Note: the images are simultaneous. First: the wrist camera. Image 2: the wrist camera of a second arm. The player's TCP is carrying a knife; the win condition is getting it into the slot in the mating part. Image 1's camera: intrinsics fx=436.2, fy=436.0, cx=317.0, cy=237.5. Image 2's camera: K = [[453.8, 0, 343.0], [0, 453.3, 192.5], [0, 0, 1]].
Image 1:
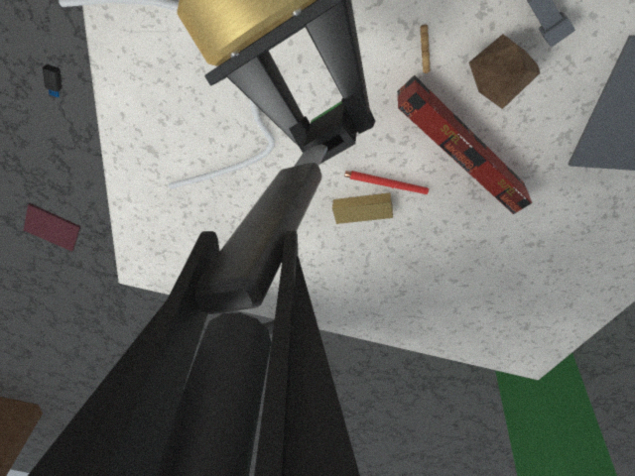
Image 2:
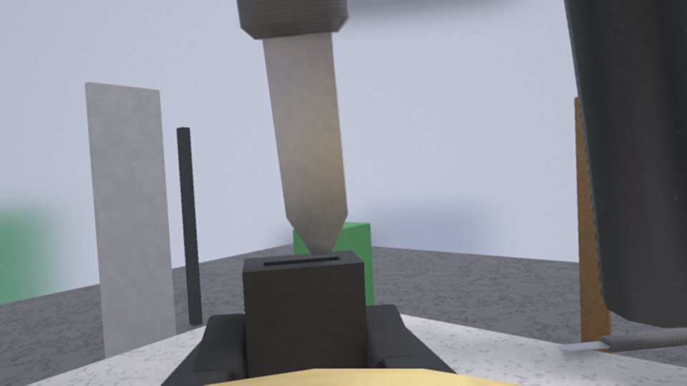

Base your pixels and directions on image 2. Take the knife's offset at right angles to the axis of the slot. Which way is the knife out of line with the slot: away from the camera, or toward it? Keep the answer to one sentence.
It is out of line toward the camera.

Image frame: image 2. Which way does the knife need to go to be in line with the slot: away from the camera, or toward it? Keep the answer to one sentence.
It needs to go away from the camera.

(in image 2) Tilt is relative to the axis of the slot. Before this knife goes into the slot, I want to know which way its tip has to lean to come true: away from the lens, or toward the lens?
Toward the lens

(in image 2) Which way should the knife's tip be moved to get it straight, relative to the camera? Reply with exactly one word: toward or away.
toward

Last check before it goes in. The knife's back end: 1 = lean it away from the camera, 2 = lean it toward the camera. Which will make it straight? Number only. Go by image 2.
1

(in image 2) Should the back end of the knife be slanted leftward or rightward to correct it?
It should be slanted rightward.

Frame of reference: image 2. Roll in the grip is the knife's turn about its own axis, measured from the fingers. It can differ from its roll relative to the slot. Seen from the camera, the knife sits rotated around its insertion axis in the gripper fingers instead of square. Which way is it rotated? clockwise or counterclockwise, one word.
counterclockwise

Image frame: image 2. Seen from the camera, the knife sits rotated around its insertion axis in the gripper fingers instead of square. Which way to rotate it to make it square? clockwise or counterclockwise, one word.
clockwise

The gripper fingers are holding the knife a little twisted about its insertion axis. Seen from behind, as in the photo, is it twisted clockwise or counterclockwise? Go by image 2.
Counterclockwise

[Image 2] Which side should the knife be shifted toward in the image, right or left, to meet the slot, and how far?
Left, 4.0 mm

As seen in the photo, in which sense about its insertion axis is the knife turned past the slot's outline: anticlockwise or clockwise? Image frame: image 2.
clockwise

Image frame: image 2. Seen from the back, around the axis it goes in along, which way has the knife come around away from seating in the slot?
Clockwise

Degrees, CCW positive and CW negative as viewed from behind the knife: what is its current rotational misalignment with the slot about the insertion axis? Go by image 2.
-17°
